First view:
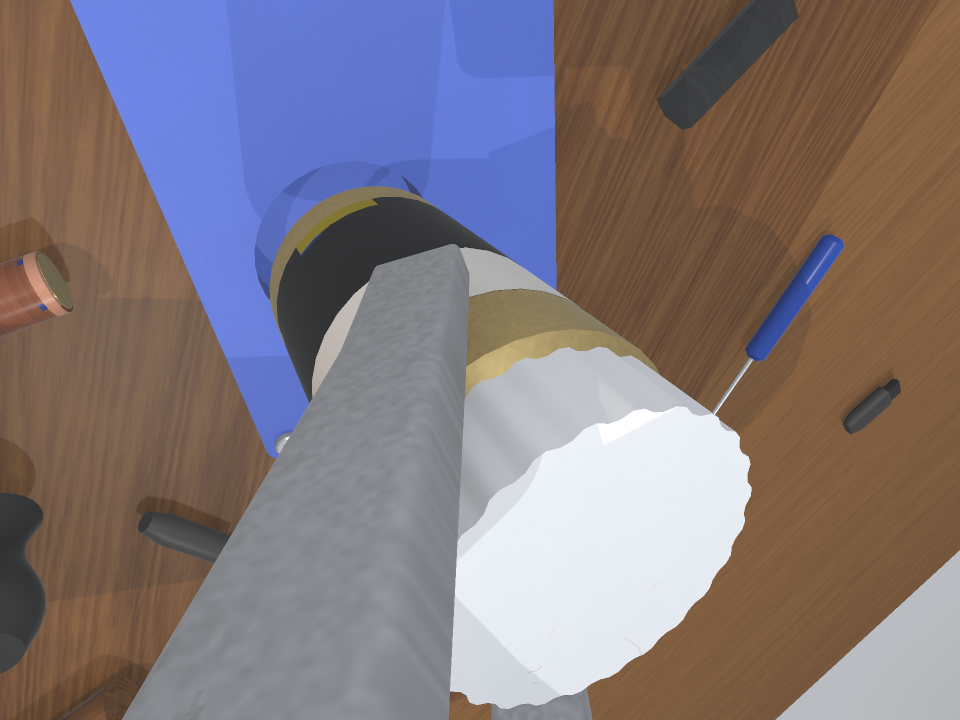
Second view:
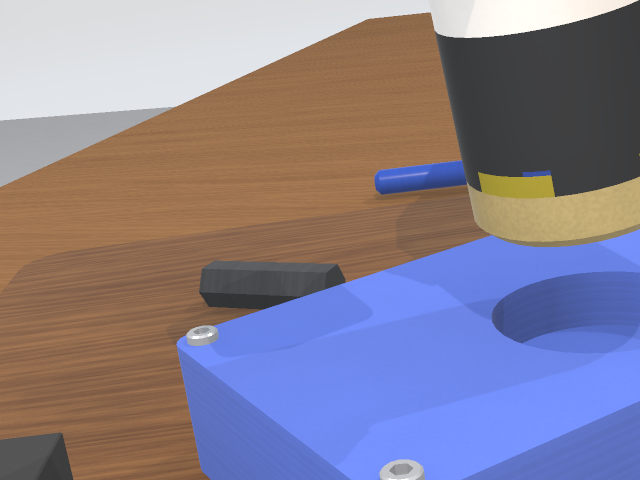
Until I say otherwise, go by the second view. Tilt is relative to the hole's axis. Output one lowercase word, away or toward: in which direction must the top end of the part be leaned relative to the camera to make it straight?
away

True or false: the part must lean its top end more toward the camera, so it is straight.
False

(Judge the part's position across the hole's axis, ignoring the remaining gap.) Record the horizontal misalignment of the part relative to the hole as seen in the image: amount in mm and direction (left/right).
2.1 mm left

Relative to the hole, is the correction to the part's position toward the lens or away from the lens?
Away from the lens

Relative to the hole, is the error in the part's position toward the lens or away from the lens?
Toward the lens

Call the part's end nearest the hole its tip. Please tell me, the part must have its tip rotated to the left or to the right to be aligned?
To the left.
